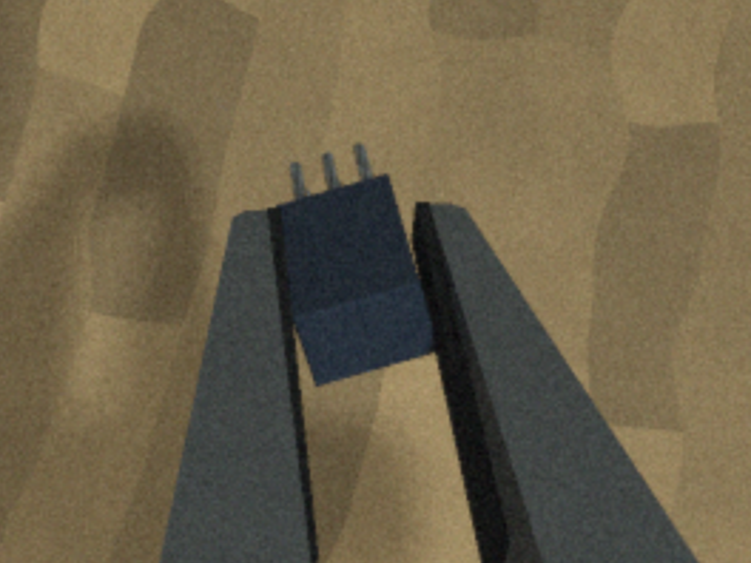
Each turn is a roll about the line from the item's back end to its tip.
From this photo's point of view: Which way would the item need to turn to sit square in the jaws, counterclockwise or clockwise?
clockwise
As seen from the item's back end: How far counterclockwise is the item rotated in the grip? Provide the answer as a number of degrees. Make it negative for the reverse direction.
+17
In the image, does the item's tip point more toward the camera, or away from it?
away
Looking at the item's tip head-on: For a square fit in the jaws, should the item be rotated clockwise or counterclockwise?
counterclockwise
